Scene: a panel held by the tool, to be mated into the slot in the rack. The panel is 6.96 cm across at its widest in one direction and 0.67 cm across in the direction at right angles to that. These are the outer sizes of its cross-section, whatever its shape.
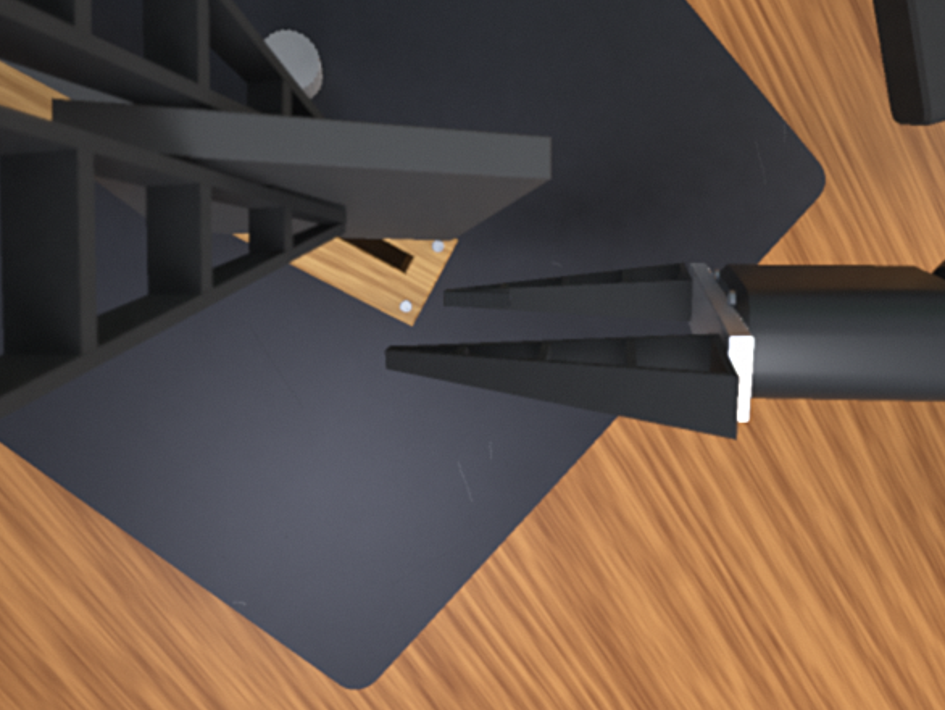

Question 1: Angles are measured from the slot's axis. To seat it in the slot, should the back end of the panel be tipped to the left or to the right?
left
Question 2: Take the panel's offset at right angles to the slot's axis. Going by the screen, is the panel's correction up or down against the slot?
The correction is up on the screen.
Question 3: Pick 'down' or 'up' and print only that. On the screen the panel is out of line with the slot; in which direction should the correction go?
up
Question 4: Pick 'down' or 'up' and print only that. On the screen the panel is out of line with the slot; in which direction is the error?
down
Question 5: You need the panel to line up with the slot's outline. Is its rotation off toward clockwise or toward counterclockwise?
It's off toward counterclockwise.
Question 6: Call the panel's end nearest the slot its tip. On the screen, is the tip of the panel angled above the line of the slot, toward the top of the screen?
No
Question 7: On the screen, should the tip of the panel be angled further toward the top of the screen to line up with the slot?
Yes
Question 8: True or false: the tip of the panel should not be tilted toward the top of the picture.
False
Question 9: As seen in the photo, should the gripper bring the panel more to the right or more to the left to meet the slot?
It should bring it more to the left.
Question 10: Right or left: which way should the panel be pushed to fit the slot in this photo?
It should be pushed to the left.
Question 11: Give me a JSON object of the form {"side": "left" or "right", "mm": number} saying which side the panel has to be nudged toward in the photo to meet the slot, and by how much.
{"side": "left", "mm": 2.1}
